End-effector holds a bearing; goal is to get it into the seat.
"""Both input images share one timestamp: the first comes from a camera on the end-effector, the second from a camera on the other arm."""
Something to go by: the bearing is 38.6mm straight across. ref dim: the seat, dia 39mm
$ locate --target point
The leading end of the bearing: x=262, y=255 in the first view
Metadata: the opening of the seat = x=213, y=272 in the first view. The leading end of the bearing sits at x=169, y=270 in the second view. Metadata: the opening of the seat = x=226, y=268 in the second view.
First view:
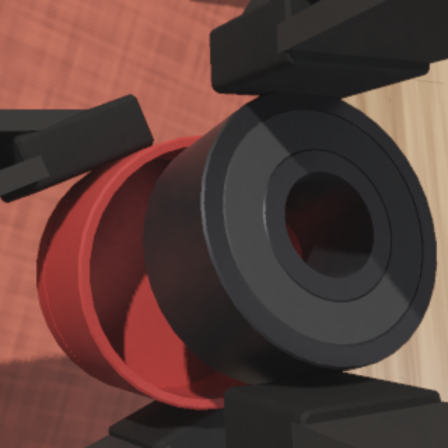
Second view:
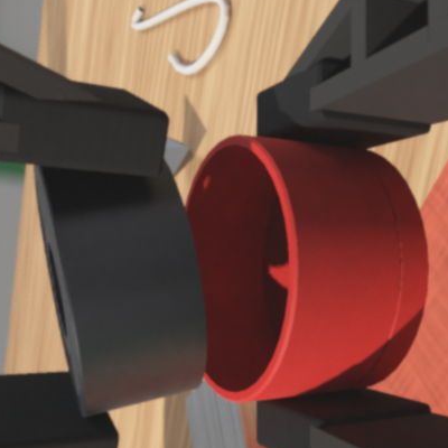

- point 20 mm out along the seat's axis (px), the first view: x=278, y=270
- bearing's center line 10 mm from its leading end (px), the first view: x=300, y=238
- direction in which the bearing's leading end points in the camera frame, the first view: [-0.55, 0.24, 0.80]
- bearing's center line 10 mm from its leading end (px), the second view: x=105, y=281
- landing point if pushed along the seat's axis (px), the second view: x=213, y=270
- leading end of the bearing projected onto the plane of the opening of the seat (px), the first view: x=238, y=257
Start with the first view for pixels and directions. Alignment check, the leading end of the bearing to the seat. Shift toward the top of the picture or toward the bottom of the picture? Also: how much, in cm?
0.21 cm down
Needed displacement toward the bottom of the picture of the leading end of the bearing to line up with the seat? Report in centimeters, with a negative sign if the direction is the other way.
+0.21
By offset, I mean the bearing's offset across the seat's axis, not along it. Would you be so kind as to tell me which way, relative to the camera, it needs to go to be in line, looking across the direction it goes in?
Toward the camera
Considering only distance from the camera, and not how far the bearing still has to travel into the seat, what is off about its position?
It is too far from the camera
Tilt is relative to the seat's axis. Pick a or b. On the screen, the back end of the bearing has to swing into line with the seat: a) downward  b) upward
a
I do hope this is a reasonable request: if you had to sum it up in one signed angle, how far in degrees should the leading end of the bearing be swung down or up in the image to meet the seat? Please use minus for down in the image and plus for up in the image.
+13°
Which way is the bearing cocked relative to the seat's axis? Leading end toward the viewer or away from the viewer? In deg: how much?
4 degrees toward
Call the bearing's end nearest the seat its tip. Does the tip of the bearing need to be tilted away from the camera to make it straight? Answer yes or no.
yes
